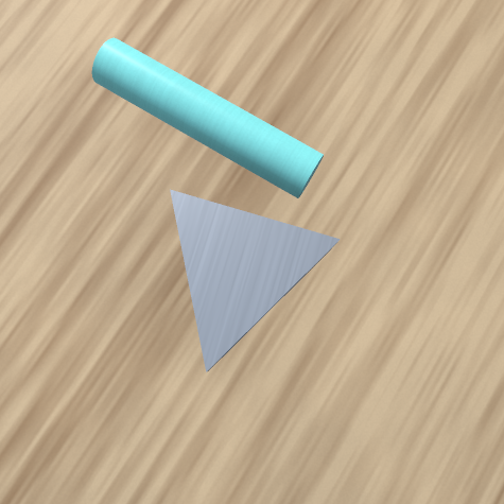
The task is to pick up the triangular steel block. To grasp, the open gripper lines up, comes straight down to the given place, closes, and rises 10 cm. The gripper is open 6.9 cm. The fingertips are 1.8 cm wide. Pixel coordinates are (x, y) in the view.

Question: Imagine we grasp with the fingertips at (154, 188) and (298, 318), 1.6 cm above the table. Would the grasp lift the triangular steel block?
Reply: Yes.
